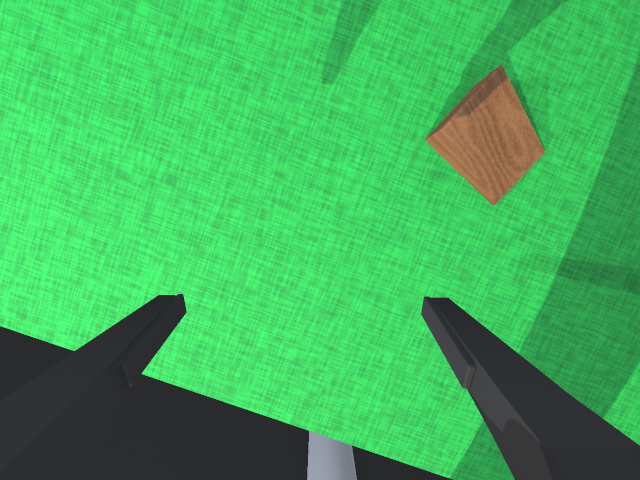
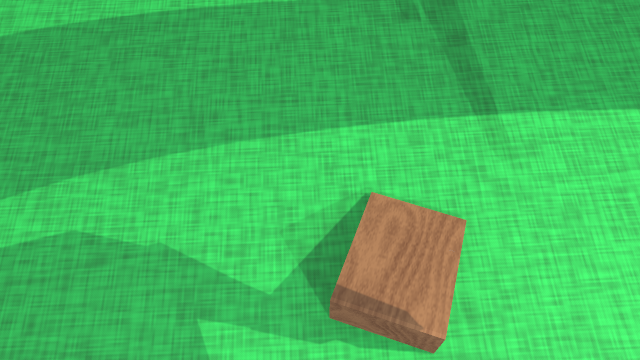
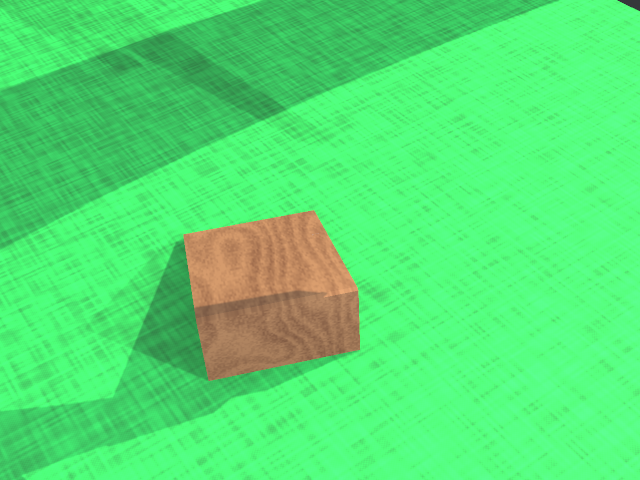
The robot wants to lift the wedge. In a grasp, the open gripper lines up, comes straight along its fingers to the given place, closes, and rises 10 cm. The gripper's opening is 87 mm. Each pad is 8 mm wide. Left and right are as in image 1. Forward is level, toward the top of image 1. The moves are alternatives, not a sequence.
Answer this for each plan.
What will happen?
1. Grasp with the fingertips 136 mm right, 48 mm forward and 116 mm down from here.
It slips out as the fingers close.
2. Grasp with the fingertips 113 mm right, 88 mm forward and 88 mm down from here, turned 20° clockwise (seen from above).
The fingers miss it, and close on air.
